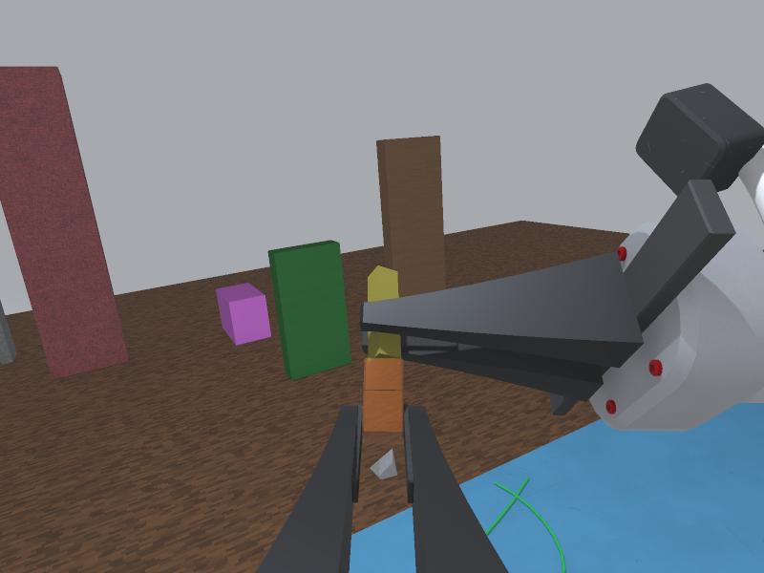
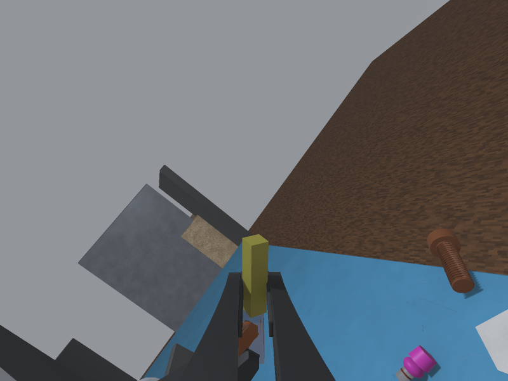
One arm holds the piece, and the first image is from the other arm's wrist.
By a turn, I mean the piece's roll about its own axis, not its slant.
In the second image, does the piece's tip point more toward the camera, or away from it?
away
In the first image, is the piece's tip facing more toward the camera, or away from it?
toward
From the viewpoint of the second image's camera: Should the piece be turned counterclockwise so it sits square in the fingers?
no
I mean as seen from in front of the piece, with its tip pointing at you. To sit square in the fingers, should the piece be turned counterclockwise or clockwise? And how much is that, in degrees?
29 deg counterclockwise
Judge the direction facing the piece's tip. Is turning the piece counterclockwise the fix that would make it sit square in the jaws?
yes
